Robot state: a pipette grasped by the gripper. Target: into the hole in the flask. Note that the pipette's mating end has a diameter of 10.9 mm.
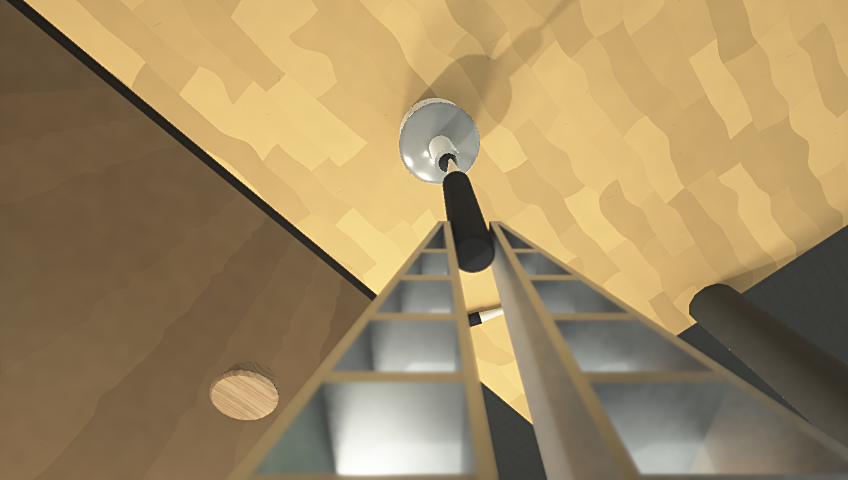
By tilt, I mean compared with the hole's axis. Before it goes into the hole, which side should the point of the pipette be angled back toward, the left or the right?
It should be angled back toward the left.
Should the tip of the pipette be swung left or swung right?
It should be swung left.
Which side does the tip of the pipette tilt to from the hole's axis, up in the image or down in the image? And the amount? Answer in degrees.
Up, 0.6°
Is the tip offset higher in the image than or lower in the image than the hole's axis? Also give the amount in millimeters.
Higher, 2.6 mm
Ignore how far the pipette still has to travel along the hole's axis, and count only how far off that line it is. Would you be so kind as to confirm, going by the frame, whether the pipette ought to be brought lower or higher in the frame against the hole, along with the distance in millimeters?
Lower, 2.6 mm
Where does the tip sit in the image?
[450, 160]
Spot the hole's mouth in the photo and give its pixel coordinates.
[448, 162]
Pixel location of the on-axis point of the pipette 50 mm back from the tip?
[455, 182]
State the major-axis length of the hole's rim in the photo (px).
20 px
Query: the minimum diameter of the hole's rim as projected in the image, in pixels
19 px
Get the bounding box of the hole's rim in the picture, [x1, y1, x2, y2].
[438, 153, 457, 172]
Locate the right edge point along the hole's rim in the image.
[457, 162]
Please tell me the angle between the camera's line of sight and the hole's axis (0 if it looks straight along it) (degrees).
14.6°
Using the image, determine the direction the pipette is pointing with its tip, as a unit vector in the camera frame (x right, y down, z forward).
[0.00, -0.42, 0.91]
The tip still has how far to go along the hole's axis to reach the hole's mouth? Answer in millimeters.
Unclear when looking along the axis: about 0 to 25 mm. A side view would settle it.
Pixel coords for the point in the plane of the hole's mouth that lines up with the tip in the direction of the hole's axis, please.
[449, 158]
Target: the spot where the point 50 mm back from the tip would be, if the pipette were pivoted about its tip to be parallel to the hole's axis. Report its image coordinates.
[461, 181]
